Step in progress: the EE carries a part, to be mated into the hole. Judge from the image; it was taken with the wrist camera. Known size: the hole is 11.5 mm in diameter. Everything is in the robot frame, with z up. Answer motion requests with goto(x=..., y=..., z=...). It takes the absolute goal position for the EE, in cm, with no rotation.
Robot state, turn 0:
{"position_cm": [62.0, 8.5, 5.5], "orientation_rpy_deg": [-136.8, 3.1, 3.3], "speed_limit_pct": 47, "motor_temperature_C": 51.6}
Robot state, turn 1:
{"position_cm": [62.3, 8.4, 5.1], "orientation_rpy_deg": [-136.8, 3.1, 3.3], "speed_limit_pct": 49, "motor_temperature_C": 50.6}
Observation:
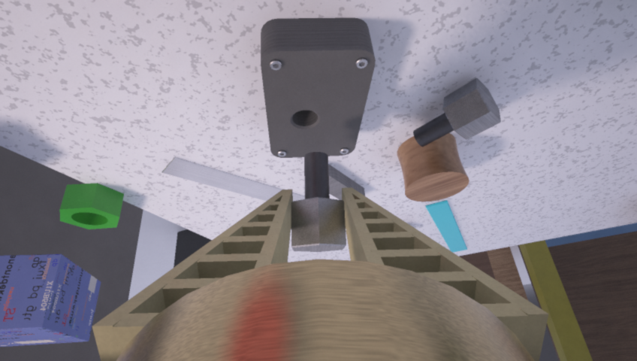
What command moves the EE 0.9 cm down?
goto(x=62.3, y=8.4, z=4.2)
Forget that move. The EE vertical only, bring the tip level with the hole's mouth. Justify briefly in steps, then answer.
Now at [62.3, 8.4, 5.1]
Move by [0.0, 0.0, -1.9]
x: 62.3 + 0.0 = 62.3
y: 8.4 + 0.0 = 8.4
z: 5.1 - 1.9 = 3.2
Final answer: goto(x=62.3, y=8.4, z=3.2)
